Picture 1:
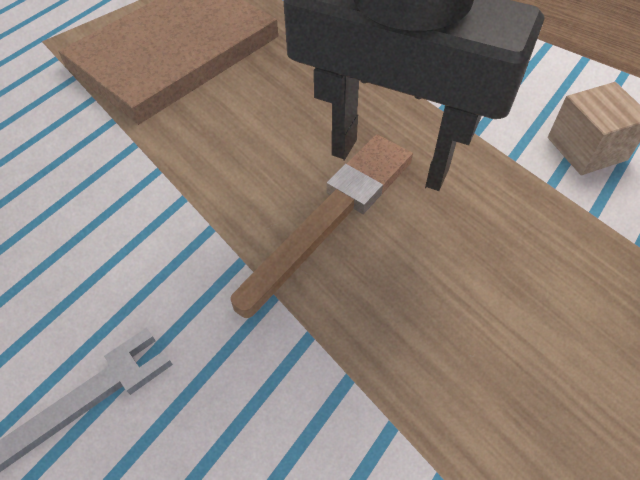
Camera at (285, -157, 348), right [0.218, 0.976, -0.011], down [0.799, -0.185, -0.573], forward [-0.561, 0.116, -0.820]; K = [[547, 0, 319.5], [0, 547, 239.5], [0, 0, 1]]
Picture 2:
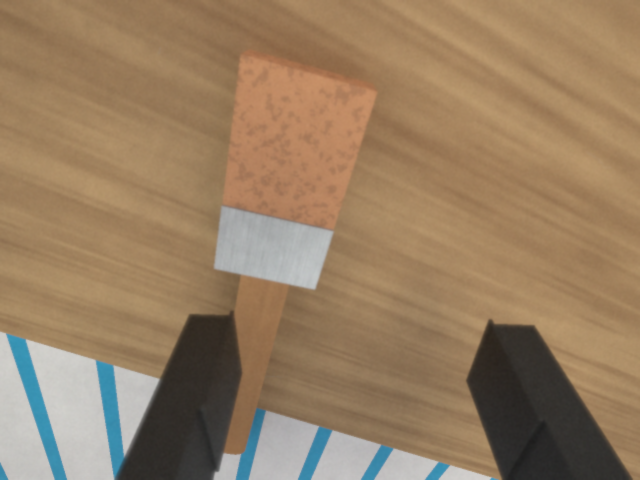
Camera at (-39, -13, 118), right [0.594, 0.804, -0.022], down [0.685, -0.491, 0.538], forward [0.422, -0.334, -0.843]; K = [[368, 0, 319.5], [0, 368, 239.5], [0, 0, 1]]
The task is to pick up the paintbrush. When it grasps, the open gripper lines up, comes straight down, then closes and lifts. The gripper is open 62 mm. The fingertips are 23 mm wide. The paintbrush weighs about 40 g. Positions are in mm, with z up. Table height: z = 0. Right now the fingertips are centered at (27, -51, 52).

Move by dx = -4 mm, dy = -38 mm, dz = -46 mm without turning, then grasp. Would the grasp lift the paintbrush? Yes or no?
Yes

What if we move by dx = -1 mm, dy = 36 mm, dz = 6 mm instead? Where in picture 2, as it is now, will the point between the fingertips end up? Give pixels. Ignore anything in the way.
(498, 299)

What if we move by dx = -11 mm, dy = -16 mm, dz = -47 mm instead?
(296, 248)

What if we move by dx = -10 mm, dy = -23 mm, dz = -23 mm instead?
(275, 303)

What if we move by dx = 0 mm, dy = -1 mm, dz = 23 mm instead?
(358, 436)

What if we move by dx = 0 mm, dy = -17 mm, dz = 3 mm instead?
(305, 380)

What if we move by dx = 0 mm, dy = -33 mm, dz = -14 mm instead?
(268, 354)

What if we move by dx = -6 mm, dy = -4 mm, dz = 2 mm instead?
(331, 347)
